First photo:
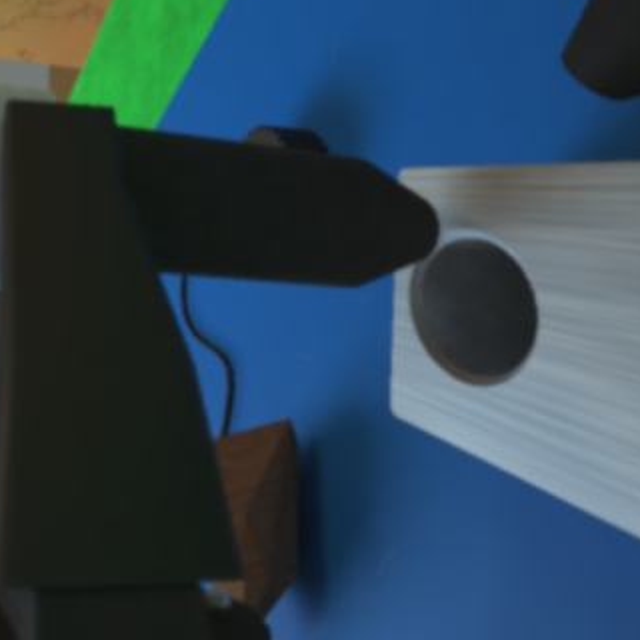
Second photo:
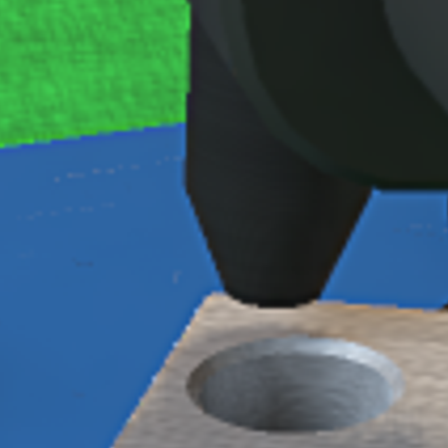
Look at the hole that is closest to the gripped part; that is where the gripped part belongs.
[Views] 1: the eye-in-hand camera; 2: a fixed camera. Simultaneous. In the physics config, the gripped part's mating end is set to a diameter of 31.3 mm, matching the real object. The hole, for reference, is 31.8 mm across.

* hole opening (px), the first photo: [466, 305]
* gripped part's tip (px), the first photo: [411, 228]
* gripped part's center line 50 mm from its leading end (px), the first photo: [229, 209]
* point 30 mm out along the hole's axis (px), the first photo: [352, 299]
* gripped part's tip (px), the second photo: [272, 289]
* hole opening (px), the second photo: [295, 383]
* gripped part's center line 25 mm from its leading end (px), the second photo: [279, 150]
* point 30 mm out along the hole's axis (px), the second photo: [292, 213]
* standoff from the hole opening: 9 mm
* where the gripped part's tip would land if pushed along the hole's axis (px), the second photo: [273, 336]
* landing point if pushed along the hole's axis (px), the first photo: [442, 230]
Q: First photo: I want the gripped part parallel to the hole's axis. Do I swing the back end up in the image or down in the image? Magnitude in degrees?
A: down, 1°
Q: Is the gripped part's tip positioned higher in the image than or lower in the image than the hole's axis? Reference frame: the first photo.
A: higher
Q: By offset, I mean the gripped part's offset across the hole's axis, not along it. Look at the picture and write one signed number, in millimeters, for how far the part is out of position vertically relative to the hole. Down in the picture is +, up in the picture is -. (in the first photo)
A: -17 mm
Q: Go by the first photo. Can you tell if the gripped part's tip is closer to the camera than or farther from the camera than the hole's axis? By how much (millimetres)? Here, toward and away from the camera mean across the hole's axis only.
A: farther, 6 mm
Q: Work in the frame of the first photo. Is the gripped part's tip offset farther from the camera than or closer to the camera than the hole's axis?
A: farther
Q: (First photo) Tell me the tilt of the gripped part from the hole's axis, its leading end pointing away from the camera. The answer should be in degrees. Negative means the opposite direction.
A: 4
